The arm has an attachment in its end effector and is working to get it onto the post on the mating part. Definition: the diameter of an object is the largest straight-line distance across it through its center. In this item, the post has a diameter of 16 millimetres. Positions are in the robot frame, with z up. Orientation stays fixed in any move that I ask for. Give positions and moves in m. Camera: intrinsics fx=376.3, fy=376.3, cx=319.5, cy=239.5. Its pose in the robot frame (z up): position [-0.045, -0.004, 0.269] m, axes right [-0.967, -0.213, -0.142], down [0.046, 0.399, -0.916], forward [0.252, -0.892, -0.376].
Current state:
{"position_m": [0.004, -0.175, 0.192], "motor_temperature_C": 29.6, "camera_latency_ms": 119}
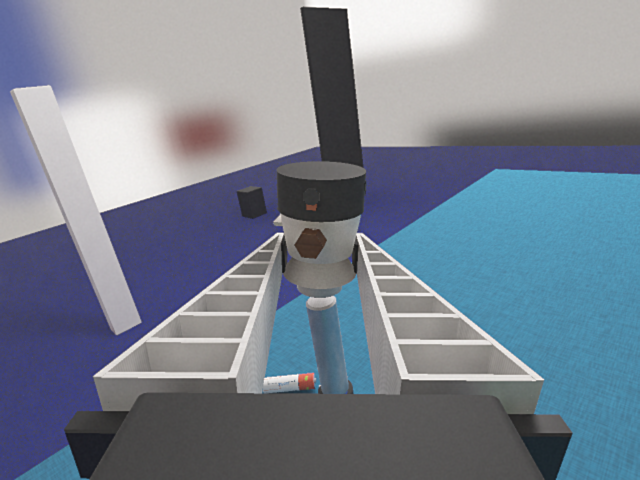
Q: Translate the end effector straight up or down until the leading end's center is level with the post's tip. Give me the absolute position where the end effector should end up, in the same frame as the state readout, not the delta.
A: [0.004, -0.175, 0.183]
